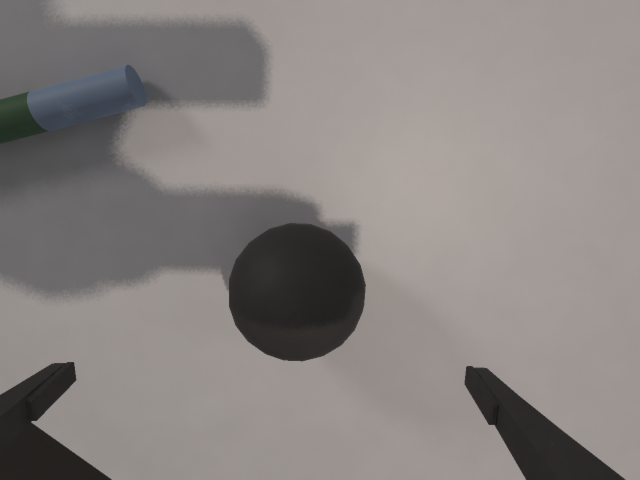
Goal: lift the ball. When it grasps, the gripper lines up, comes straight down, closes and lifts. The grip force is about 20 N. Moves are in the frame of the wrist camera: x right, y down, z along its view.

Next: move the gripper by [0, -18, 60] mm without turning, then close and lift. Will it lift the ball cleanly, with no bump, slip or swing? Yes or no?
Yes

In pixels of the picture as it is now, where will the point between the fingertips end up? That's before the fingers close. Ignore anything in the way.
[289, 279]
